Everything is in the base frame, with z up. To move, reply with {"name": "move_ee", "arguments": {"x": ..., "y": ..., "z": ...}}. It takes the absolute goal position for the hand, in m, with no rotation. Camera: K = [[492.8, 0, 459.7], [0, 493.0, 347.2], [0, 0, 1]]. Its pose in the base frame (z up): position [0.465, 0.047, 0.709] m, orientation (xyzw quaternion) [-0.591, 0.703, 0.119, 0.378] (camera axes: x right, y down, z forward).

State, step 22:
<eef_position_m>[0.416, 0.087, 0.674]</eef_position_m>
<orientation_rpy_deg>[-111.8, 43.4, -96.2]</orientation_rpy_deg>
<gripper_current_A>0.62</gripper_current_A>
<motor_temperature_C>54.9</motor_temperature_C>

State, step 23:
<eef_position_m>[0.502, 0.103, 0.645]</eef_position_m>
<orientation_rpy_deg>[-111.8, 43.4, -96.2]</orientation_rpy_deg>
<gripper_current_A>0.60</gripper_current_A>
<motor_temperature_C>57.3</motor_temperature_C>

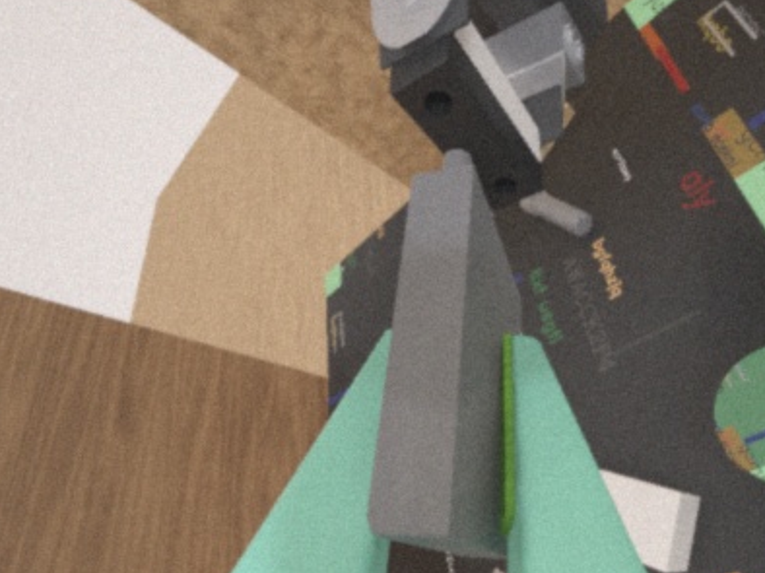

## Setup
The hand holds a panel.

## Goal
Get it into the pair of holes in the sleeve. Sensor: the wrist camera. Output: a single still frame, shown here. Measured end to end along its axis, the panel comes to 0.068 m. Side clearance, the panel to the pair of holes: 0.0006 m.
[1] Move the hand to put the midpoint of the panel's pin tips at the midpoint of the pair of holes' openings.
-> {"name": "move_ee", "arguments": {"x": 0.526, "y": 0.107, "z": 0.641}}
